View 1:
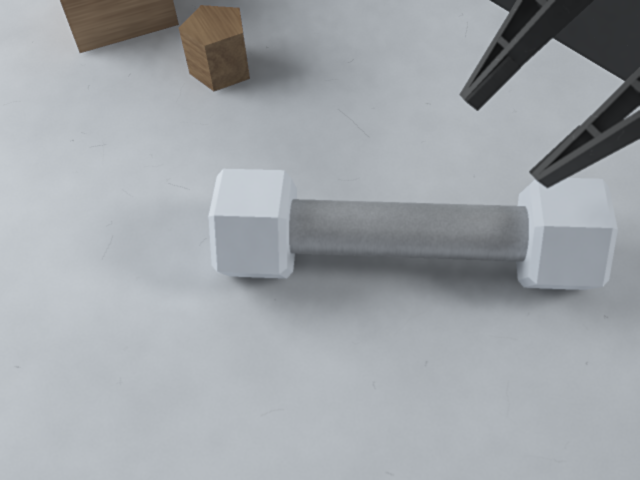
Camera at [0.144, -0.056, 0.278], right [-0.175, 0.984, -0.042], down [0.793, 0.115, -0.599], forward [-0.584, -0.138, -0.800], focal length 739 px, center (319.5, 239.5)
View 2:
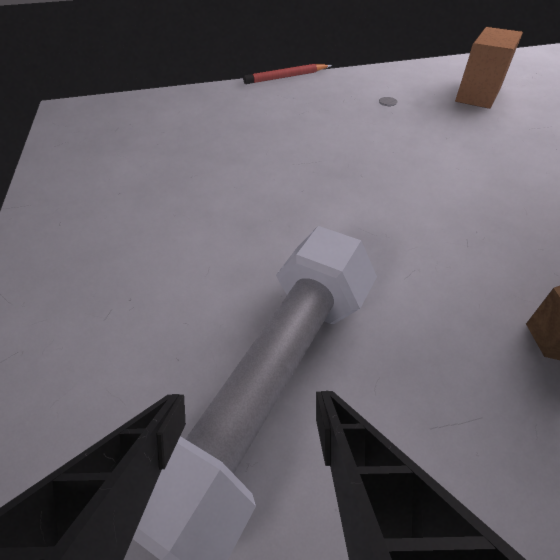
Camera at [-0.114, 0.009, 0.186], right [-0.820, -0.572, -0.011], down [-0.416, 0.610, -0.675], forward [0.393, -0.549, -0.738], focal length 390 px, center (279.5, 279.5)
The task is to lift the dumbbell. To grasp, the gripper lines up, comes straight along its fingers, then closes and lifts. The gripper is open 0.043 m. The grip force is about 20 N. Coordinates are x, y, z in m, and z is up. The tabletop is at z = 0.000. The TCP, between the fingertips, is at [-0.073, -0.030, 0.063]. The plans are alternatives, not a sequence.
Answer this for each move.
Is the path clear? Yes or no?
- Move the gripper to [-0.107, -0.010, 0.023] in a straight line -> No
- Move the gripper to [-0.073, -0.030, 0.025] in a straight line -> No
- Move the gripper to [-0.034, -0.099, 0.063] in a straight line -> Yes
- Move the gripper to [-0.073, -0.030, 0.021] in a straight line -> No
